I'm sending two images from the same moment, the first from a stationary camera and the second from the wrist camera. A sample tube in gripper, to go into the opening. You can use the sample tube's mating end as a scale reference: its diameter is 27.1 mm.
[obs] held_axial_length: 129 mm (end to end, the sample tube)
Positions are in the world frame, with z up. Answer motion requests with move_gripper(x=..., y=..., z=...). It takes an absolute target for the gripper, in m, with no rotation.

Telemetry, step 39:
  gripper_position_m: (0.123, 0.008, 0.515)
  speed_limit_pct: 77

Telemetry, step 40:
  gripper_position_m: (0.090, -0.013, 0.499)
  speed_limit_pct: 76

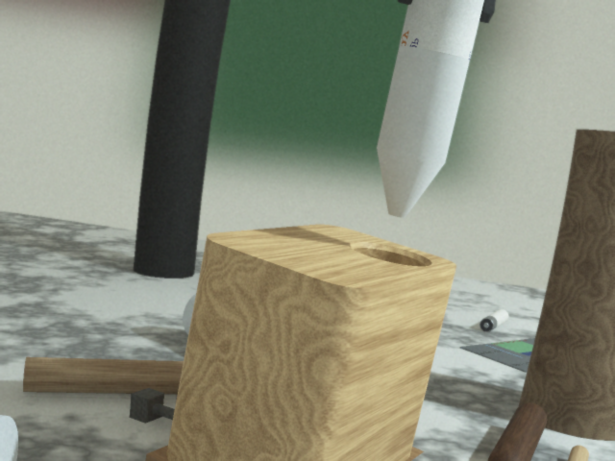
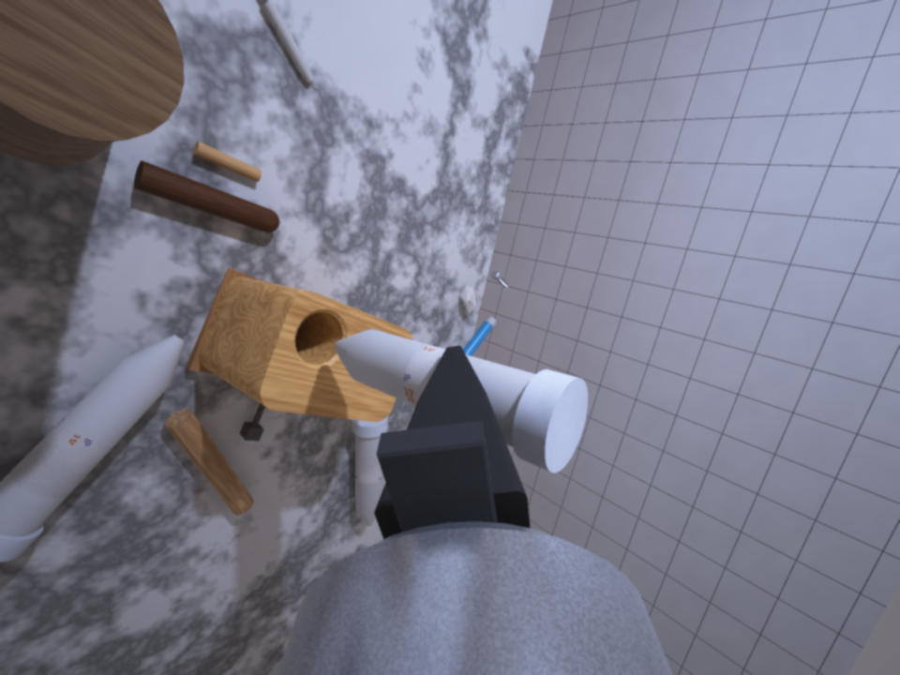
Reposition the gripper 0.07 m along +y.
move_gripper(x=0.090, y=0.057, z=0.499)
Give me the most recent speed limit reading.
76%
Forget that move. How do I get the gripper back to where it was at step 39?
move_gripper(x=0.123, y=0.008, z=0.515)
